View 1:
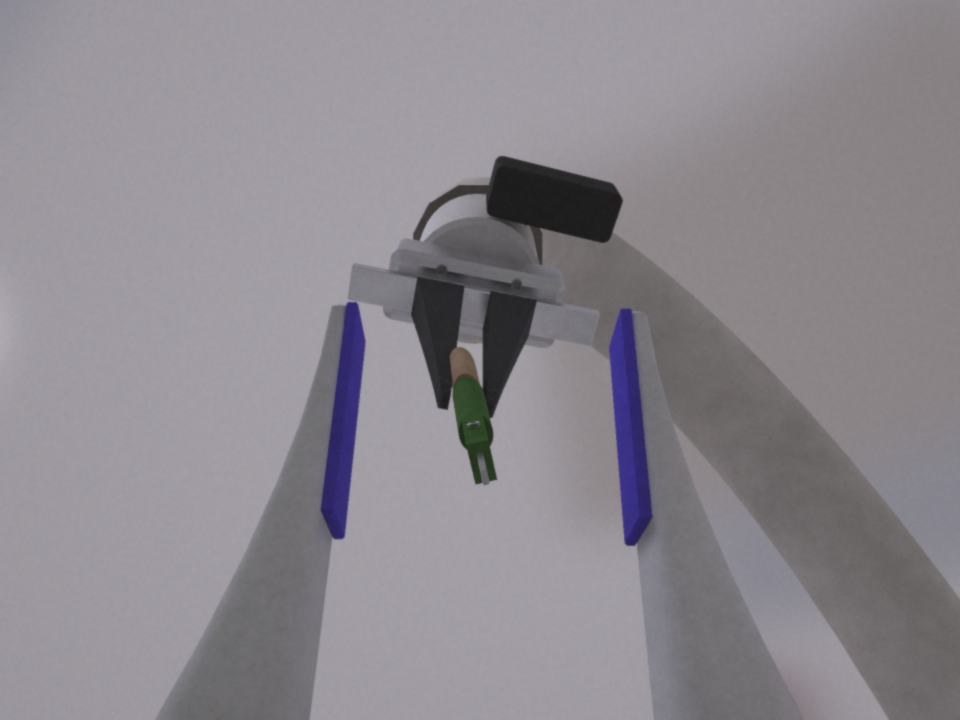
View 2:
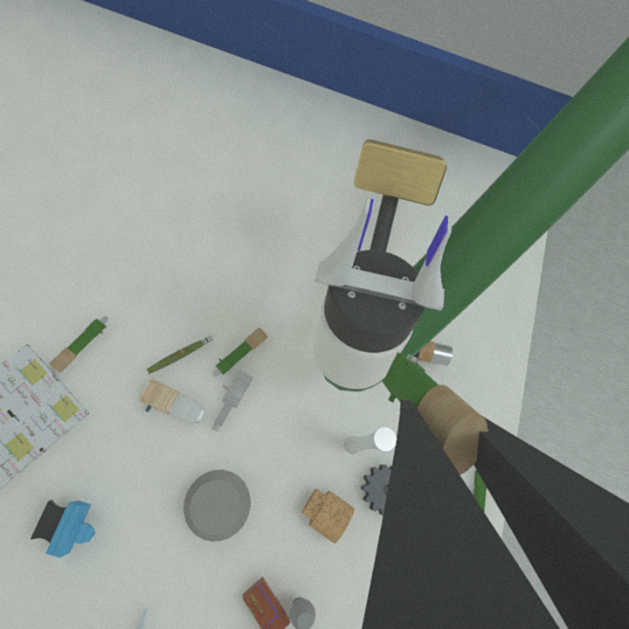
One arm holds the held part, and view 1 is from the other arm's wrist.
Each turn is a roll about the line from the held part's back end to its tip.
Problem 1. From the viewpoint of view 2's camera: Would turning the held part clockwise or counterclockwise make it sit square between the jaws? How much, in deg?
counterclockwise, 23°
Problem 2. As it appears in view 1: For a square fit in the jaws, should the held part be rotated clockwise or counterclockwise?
clockwise
